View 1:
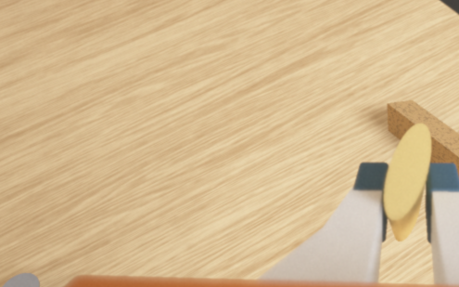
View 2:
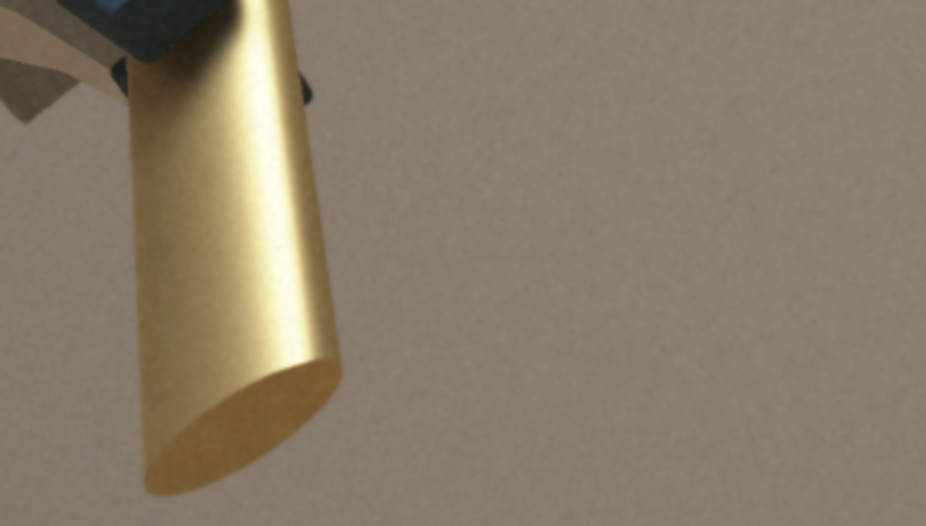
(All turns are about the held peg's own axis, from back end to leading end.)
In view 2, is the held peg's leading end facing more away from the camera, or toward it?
toward
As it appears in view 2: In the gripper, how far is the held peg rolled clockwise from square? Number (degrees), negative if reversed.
-16
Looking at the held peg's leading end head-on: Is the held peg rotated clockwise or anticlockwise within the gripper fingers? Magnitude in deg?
anticlockwise, 16°
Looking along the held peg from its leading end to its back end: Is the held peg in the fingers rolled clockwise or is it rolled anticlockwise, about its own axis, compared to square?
anticlockwise
